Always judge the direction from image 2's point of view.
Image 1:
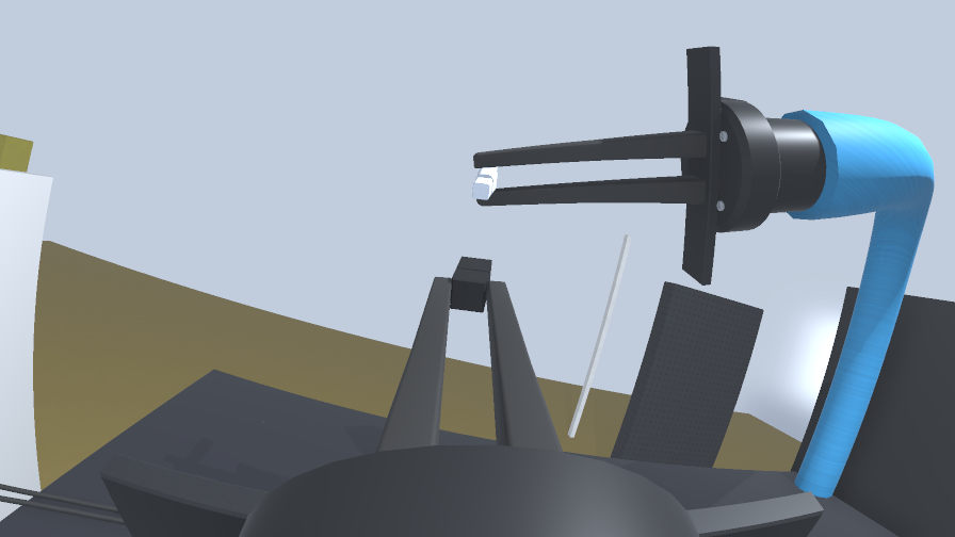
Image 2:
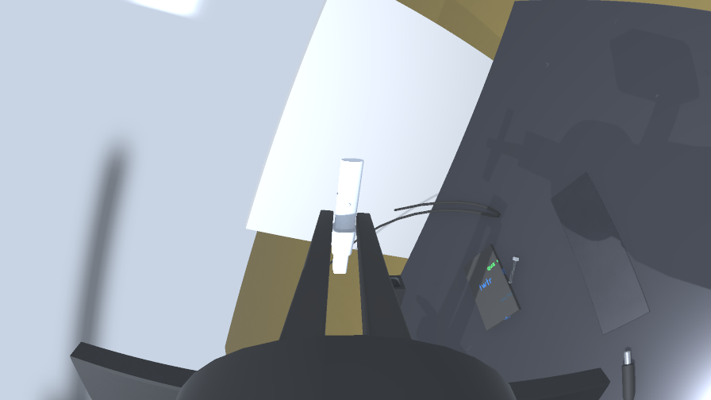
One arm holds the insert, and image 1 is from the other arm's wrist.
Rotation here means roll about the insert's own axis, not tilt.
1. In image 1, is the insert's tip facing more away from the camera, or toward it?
toward
